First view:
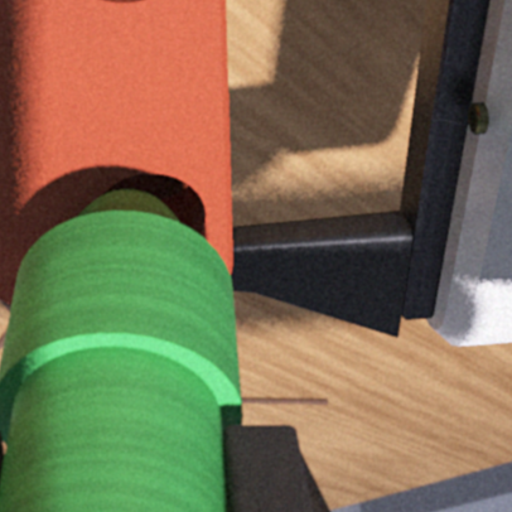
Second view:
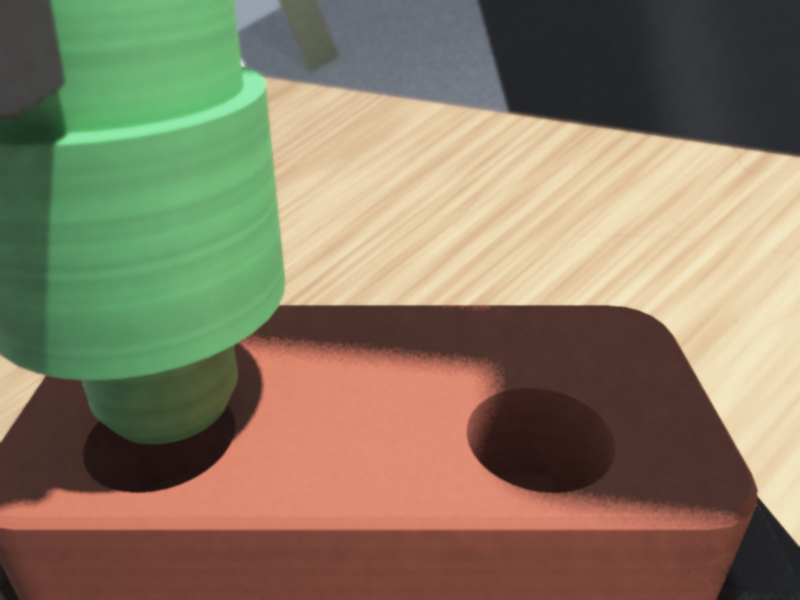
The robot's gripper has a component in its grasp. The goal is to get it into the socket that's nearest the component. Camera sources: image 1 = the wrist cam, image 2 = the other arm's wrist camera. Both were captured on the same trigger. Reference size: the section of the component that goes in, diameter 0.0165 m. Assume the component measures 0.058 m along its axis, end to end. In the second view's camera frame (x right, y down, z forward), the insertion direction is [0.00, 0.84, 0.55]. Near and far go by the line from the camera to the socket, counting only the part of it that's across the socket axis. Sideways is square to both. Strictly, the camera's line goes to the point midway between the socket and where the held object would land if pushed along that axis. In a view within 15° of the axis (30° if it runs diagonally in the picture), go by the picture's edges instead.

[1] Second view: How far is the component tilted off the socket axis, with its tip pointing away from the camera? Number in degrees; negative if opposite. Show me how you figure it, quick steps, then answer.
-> Tip at (170, 404)
30 mm back along its center line: (114, 159)
If it were straight, that would be at (110, 162)
The difference has a component of 3.2 px away from the camera
At about 3.79 px/mm, that's 3.2 / 3.79 = 0.8 mm
Its rear end leans asin(0.8 / 30) = 2° that way, so its tip points toward the camera
Final answer: -2
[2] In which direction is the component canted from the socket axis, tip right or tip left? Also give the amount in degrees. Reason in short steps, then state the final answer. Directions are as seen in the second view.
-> Tip at (170, 404)
30 mm back along its center line: (114, 159)
If it were straight, that would be at (110, 162)
The difference has a component of 4.5 px right
At about 11.33 px/mm, that's 4.5 / 11.33 = 0.4 mm
Its rear end leans asin(0.4 / 30) = 1° that way, so its tip points left
Final answer: Left, 1°
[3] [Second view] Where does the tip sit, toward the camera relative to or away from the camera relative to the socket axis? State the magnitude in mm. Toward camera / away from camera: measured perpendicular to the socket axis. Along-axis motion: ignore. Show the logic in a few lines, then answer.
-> The second view: tip at (170, 404), socket at (161, 435)
The first view: tip at (128, 224), socket at (150, 217)
Let g be the gap along the axis, d the offset away from the second view's camera, and s the offset to the right in the second view
s ≈ 1.8 mm
In the second view it looks 3.2 mm out along the axis: 0.75 g + 0.66 d - 0.01 s = 3.2
In the first view it looks -3.4 mm across the axis (right is positive): -0.88 d - 0.47 s = -3.4
Solving: g = 1.7 mm, d = 2.9 mm
Final answer: Away, 2.9 mm
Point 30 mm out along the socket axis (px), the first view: (154, 367)
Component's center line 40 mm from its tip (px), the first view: (115, 446)
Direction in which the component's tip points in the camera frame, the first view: [0.04, -0.63, 0.78]
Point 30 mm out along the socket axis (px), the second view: (97, 195)
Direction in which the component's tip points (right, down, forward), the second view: [0.00, 0.85, 0.52]
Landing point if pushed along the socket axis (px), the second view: (172, 415)
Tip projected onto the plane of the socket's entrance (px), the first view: (128, 217)
